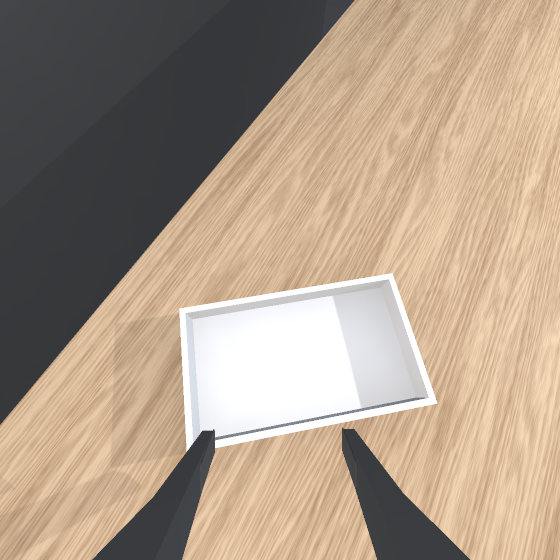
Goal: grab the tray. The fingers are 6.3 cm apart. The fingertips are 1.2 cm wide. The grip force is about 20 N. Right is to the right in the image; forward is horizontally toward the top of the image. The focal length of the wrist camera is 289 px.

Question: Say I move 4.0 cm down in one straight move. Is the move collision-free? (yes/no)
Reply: no

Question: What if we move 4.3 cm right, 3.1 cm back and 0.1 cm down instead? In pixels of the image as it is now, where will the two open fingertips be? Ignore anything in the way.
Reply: (302, 515) and (438, 513)

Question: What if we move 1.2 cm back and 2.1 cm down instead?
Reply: (220, 459) and (335, 458)

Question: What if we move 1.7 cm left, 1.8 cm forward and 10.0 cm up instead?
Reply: (31, 415) and (351, 412)

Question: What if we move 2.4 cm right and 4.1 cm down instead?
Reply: (266, 430) and (366, 429)

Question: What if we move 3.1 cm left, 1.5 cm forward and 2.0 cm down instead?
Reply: (171, 405) and (280, 404)
